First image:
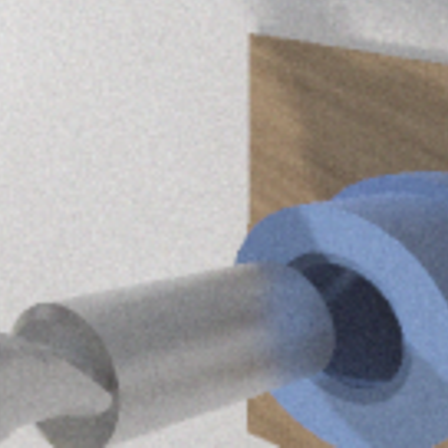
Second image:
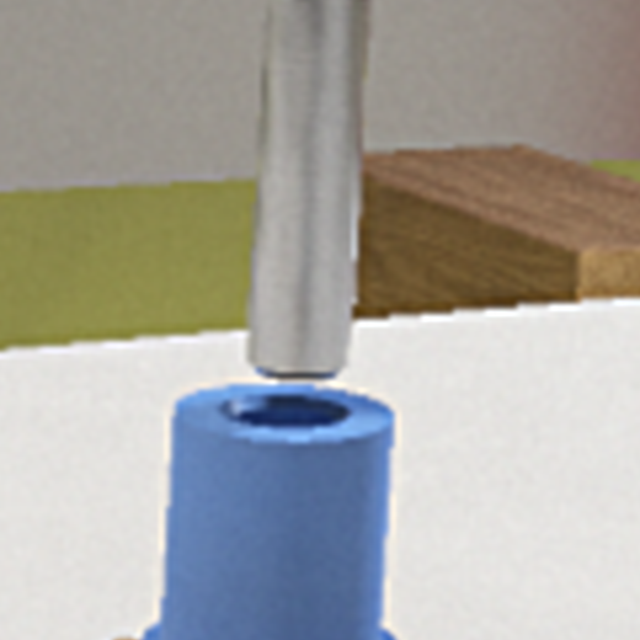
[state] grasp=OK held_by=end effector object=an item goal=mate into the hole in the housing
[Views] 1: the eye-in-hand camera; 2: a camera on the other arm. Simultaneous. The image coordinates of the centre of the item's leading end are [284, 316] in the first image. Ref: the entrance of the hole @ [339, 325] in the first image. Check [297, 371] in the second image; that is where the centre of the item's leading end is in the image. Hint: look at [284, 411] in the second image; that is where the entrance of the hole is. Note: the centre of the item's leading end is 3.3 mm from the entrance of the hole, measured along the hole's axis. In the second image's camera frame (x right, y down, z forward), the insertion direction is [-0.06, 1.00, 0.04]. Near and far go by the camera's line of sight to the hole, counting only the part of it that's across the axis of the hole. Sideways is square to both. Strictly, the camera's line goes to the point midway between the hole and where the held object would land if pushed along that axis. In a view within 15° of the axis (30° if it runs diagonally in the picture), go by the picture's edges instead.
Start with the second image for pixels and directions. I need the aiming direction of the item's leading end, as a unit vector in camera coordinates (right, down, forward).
[-0.06, 1.00, 0.04]

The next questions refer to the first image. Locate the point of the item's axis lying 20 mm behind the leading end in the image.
[193, 341]

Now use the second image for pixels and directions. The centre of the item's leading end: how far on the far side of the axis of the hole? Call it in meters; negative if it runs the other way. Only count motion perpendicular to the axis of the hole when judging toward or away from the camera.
0.0043

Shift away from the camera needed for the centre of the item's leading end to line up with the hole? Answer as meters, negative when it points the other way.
-0.0043

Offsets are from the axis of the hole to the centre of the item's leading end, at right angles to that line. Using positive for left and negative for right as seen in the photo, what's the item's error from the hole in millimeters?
-1.1 mm

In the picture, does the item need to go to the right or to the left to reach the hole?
It needs to go to the left.

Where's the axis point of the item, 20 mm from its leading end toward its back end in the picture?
[307, 190]

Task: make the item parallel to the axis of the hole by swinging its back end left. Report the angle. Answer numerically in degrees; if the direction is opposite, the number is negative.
0

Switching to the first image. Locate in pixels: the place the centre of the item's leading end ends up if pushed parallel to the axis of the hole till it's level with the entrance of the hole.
[297, 313]

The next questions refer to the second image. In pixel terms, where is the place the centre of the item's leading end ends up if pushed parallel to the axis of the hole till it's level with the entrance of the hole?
[295, 401]

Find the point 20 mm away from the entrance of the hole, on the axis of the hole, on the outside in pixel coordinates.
[295, 227]

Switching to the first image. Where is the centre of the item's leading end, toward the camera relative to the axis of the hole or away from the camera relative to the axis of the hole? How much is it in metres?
0.0039 m away
